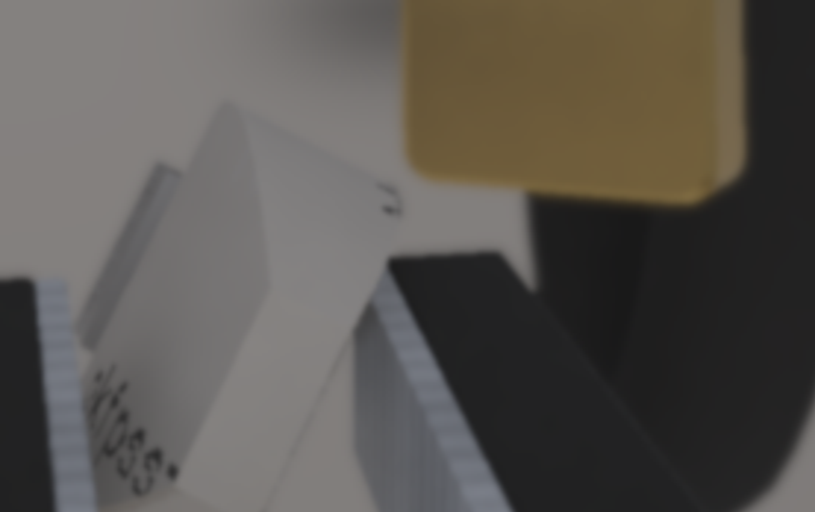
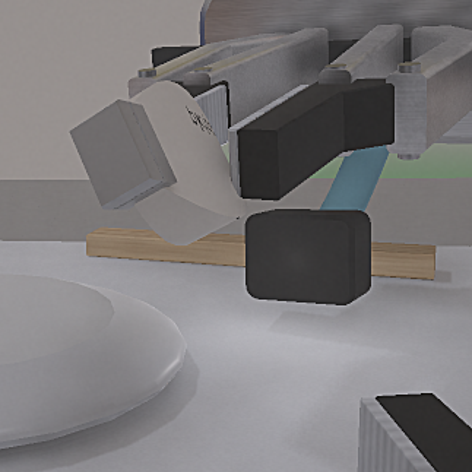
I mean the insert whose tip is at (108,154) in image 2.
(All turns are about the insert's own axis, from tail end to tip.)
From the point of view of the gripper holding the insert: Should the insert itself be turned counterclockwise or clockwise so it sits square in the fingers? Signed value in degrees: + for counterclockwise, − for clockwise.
31
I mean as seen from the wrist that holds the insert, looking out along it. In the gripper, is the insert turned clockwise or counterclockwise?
Clockwise
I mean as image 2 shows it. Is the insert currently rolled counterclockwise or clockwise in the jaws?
Counterclockwise
